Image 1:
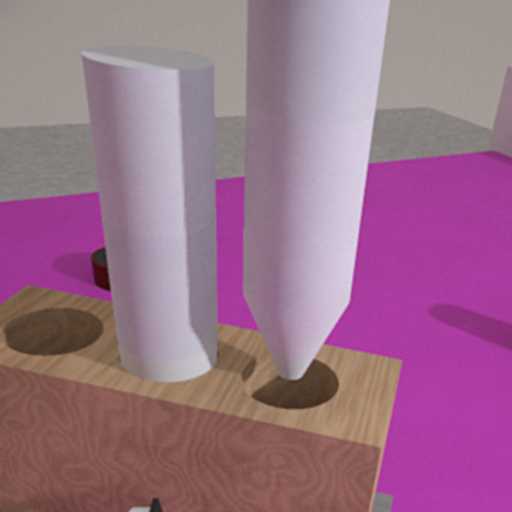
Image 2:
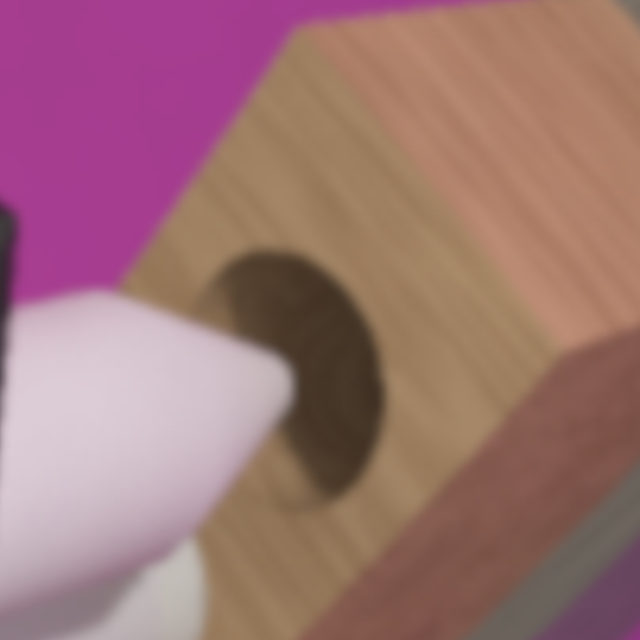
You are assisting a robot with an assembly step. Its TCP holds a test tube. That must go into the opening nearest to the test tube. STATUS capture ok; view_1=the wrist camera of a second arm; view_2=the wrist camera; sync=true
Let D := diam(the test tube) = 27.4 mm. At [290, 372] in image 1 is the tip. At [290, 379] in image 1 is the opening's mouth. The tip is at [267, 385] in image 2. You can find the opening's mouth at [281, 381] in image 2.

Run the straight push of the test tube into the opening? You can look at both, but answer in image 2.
Yes. It's lined up and straight, so slide it straight in.
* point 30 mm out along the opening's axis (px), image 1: [297, 282]
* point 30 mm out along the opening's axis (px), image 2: [87, 438]
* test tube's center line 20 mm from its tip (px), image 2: [140, 422]
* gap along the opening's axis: 2.4 mm
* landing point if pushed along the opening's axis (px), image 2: [281, 381]
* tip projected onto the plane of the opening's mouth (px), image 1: [290, 379]
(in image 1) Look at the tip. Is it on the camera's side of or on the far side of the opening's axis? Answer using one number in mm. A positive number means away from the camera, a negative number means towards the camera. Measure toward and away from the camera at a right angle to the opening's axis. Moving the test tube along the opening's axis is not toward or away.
0.0
